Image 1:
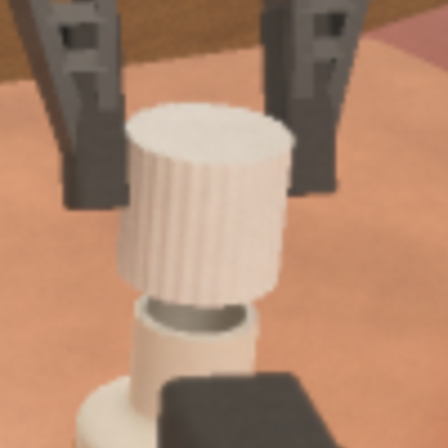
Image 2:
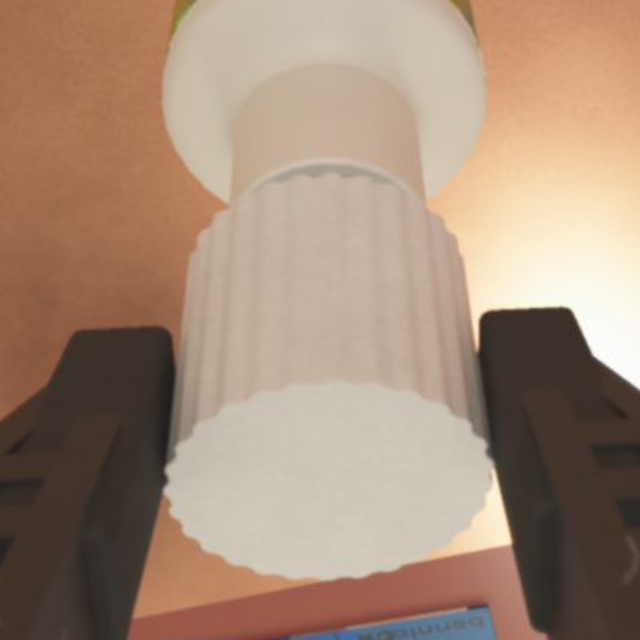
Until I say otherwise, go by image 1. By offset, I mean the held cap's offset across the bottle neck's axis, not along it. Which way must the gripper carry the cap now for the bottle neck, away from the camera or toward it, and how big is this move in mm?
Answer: Toward the camera, 0.9 mm.
